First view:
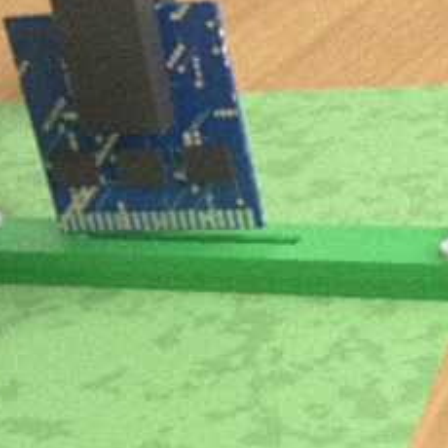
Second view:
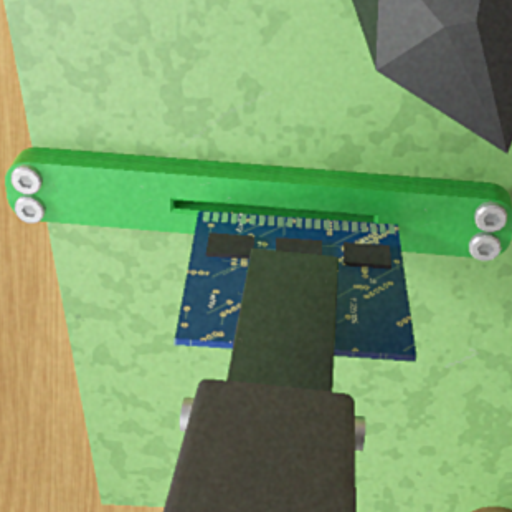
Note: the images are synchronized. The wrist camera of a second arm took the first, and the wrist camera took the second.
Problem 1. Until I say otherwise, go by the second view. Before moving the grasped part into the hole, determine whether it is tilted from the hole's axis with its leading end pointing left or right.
left
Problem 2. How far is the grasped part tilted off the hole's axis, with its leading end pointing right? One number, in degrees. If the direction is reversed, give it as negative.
-3.0
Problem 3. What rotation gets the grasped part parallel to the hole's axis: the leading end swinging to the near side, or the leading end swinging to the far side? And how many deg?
0.3° to the near side
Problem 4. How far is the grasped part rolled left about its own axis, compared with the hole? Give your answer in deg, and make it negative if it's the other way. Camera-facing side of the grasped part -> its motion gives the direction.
-1.0
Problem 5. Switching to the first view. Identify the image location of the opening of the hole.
[187, 237]
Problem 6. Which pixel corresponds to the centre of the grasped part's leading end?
[161, 229]
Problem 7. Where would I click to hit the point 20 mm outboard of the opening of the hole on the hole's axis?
[168, 138]
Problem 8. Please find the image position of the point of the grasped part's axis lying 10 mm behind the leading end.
[149, 181]
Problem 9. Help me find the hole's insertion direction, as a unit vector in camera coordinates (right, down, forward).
[0.11, 0.92, 0.39]
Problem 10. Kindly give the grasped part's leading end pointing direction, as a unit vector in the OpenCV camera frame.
[0.16, 0.91, 0.37]
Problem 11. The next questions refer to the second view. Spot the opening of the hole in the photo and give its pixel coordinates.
[273, 213]
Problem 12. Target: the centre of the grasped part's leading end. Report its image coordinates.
[297, 220]
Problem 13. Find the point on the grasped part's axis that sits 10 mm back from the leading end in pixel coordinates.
[297, 246]
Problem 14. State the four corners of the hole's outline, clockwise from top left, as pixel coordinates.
[173, 200], [375, 217], [374, 226], [173, 210]
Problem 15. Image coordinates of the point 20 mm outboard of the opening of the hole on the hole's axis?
[264, 266]
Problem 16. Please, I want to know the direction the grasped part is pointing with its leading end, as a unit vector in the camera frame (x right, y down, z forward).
[0.05, -0.54, 0.84]
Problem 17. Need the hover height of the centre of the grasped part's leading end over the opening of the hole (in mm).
1.3
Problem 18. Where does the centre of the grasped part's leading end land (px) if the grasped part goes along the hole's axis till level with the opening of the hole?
[297, 217]
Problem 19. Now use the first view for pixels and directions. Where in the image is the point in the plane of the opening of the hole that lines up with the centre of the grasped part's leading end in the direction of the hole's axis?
[162, 235]
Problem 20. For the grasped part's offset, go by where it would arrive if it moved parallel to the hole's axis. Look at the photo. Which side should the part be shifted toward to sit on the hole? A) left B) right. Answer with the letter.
B
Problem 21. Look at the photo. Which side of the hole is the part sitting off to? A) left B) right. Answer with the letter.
A
